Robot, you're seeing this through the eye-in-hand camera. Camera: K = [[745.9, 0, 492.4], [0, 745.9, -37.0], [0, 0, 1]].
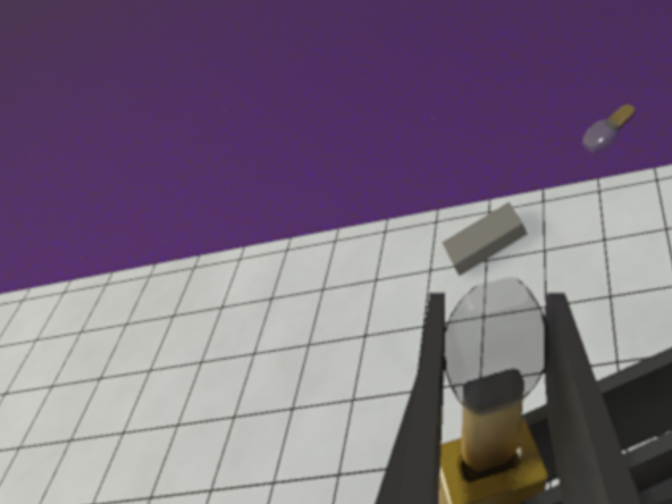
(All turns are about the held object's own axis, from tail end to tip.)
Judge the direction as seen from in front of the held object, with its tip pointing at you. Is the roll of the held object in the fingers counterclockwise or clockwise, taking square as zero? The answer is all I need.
Clockwise
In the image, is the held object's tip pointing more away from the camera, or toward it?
Away
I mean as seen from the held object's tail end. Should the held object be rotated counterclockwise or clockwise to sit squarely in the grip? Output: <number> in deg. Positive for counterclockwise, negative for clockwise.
-18
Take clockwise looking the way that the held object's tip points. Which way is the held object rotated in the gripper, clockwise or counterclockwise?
Counterclockwise
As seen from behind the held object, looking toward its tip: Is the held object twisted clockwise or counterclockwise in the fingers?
Counterclockwise
